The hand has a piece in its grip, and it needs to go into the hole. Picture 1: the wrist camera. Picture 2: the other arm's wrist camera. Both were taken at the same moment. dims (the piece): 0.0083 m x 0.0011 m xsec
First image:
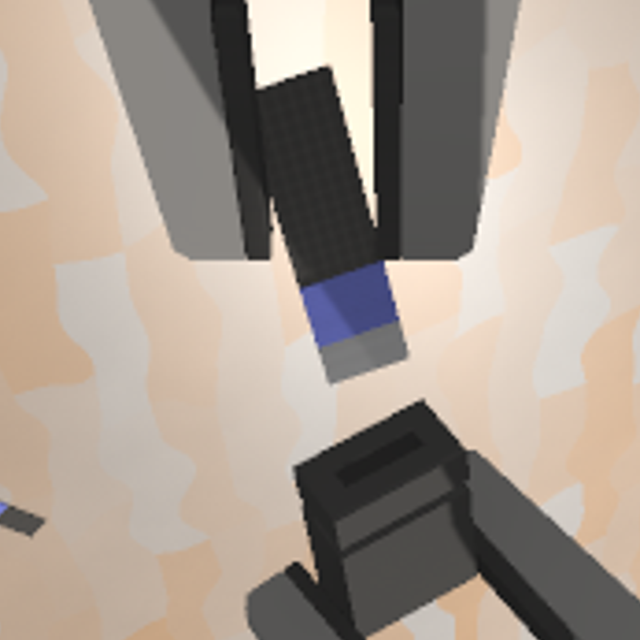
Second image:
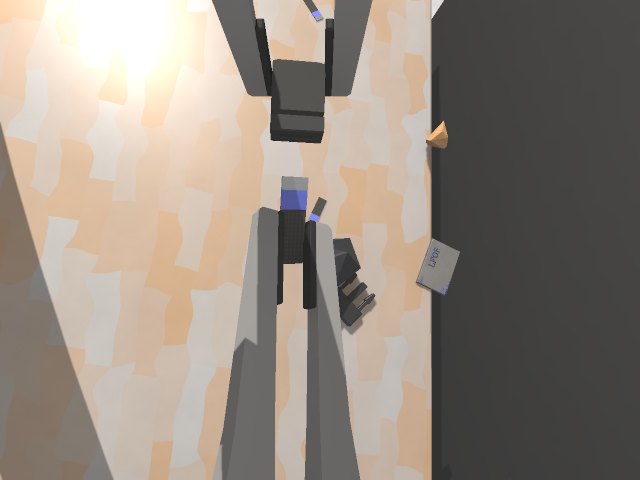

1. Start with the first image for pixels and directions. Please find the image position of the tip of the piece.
(368, 369)

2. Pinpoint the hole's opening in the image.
(379, 456)

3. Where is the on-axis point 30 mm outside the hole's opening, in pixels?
(345, 226)

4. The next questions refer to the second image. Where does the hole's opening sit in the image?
(296, 136)

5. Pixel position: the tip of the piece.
(295, 176)

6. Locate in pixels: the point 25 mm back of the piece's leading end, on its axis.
(290, 255)

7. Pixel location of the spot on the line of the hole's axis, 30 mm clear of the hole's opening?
(293, 231)

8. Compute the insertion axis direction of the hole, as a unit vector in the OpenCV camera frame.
[0.02, -0.99, 0.15]

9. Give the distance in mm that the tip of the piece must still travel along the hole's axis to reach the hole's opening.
13.1 mm

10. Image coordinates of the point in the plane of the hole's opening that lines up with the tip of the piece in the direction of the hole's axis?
(296, 136)

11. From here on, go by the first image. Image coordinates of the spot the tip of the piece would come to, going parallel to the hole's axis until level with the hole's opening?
(381, 459)

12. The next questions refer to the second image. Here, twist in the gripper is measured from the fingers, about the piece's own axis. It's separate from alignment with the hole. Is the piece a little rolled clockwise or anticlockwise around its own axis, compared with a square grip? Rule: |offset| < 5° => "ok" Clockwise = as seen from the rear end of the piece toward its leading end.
anticlockwise

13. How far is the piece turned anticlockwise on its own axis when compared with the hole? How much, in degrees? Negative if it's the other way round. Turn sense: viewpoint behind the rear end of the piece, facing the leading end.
-16.6

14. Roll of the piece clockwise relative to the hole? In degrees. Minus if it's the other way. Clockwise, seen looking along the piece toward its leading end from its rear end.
16.6

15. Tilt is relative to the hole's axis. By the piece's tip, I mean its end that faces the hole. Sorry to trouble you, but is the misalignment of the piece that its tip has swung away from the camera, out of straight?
No

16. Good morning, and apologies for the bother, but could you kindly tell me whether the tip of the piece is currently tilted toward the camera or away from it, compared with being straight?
Toward

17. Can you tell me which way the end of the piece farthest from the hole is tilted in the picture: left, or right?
Left

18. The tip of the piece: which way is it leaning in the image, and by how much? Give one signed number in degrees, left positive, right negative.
-1.7°
